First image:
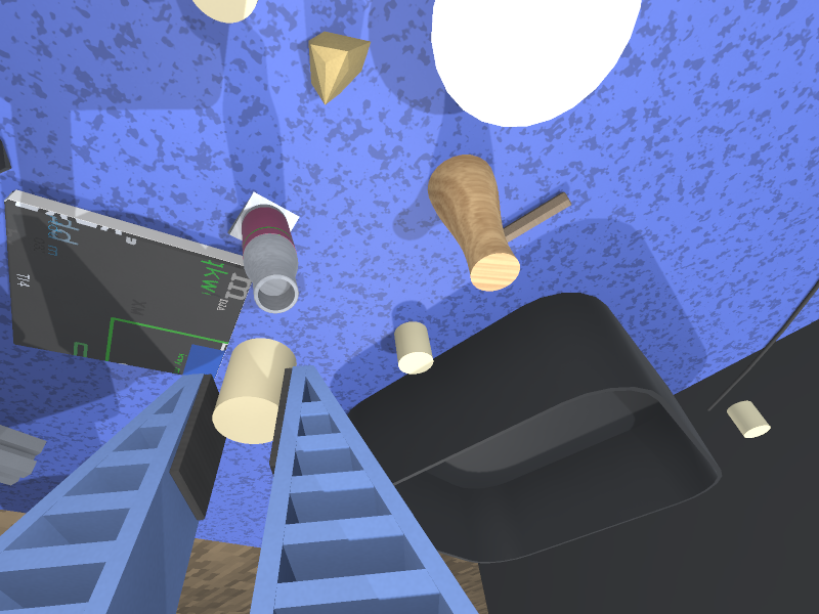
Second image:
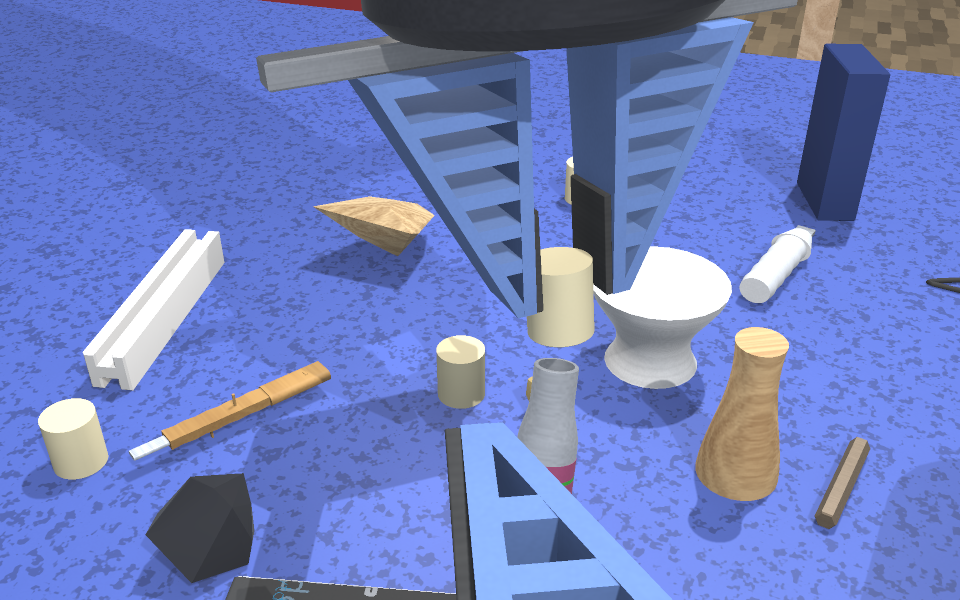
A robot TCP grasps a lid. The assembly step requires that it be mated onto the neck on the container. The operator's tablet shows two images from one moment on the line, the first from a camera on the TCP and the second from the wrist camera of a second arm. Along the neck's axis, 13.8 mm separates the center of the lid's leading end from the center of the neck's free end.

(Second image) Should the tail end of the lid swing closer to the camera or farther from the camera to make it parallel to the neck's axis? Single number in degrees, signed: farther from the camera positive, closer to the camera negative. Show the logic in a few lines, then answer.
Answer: If it were straight, the lid would be seen about 73° from end-on
It's seen about 62° from end-on
Its tail end leans 73 - 62 = 11° closer to the camera, so its leading end points farther from the camera
Answer: +11

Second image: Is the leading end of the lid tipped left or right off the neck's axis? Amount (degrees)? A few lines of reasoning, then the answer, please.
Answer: Leading end at (560, 331)
20 mm back along its center line: (557, 261)
If it were straight, that would be at (570, 256)
The difference has a component of 11.5 px left
At about 3.99 px/mm, that's 11.5 / 3.99 = 2.9 mm
Its tail end leans asin(2.9 / 20) = 8° that way, so its leading end points right
Answer: 8° right

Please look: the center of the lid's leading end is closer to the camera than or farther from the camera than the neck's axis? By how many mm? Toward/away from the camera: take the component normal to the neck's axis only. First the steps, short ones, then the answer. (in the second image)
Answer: The second image: leading end at (560, 331), neck at (556, 365)
The first image: leading end at (264, 361), neck at (276, 294)
Let g be the gap along the axis, d the offset away from the second image's camera, and s the offset to the right in the second image
s ≈ 0.0 mm
In the second image it looks 8.7 mm out along the axis: 0.95 g + 0.32 d = 8.7
In the first image it looks 17.3 mm out along the axis: 0.47 g - 0.79 d + 0.39 s = 17.3
Solving: g = 13.8 mm, d = -13.7 mm
Answer: 13.7 mm closer

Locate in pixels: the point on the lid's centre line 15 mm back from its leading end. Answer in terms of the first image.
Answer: (254, 404)

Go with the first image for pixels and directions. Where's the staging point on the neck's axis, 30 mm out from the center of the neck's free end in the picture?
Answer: (286, 354)

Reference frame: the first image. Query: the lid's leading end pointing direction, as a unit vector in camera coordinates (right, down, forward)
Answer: [-0.08, -0.60, 0.80]

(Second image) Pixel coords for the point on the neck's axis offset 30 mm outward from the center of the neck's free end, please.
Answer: (569, 259)

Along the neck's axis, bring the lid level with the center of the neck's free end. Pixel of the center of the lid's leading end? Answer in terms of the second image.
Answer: (554, 381)

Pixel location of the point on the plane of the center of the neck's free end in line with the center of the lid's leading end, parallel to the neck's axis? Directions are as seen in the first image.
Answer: (261, 334)
